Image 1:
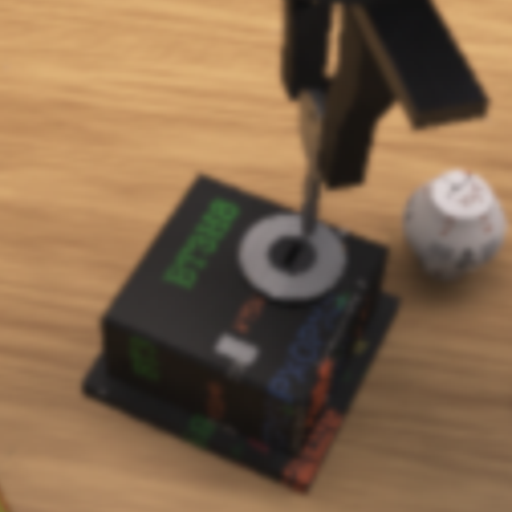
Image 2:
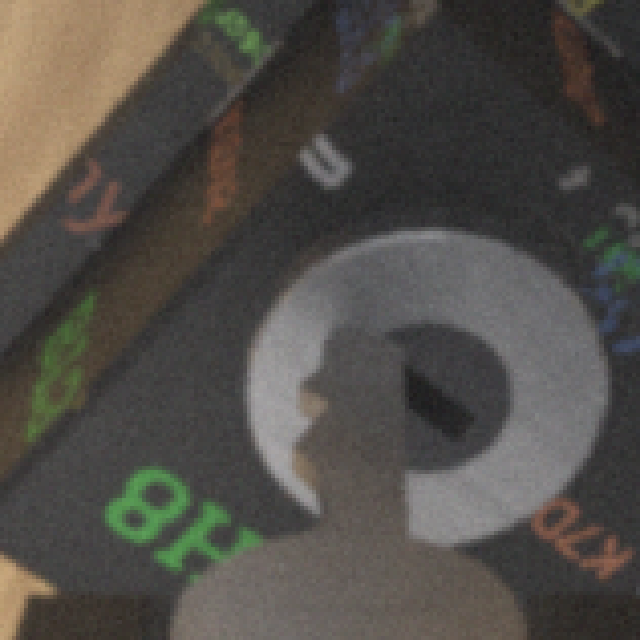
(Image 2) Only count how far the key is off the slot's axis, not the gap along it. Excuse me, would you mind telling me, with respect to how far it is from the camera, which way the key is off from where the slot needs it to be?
Too near the camera

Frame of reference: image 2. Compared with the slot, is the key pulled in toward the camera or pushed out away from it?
Pulled in

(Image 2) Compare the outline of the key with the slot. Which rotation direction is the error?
Counterclockwise

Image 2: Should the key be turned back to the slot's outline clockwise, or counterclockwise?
clockwise

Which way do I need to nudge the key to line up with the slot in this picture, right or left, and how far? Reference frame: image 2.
Right, 6.4 mm
